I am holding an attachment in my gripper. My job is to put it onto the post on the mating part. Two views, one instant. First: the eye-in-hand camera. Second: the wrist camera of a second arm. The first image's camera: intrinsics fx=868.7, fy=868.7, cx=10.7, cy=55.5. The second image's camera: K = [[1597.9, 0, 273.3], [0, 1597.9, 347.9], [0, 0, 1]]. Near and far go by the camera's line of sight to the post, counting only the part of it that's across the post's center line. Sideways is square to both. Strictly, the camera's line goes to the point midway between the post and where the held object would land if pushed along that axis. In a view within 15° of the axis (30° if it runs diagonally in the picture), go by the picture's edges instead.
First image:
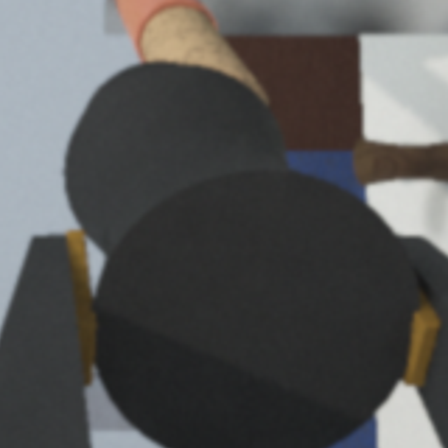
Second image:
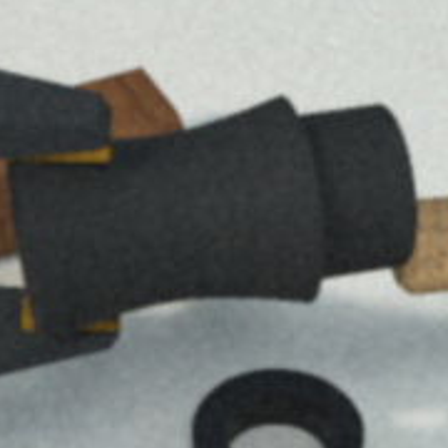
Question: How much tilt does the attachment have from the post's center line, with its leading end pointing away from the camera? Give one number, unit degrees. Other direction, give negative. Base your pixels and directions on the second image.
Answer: 4
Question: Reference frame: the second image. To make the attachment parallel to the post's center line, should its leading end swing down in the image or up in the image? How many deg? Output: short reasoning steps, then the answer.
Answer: Leading end at (390, 185)
50 mm back along its center line: (111, 227)
If it were straight, that would be at (107, 209)
The difference has a component of 18.1 px down in the image
At about 5.87 px/mm, that's 18.1 / 5.87 = 3.1 mm
Its back end leans asin(3.1 / 50) = 4° that way, so its leading end points up in the image
Answer: 4° down
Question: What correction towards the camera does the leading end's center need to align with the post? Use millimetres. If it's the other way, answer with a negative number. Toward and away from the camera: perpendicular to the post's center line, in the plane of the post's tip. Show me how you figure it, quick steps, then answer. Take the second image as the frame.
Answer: The second image: leading end at (390, 185), post at (395, 248)
The first image: leading end at (157, 136), post at (226, 121)
Let g be the gap along the axis, d the offset away from the second image's camera, and s the offset downward in the second image
s ≈ -11.3 mm
In the second image it looks 0.0 mm out along the axis: 0.97 g + 0.22 d = 0.0
In the first image it looks -3.6 mm out along the axis: 0.45 g + 0.89 d - 0.13 s = -3.6
Solving: g = 1.5 mm, d = -6.4 mm
Answer: -6.4
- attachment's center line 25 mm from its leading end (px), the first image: (183, 188)
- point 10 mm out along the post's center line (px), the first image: (239, 143)
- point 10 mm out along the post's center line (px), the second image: (341, 253)
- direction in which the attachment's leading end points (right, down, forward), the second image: [0.96, -0.16, 0.21]
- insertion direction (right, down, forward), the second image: [0.99, -0.10, 0.14]
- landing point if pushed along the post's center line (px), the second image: (398, 184)
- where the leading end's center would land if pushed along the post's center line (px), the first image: (155, 133)
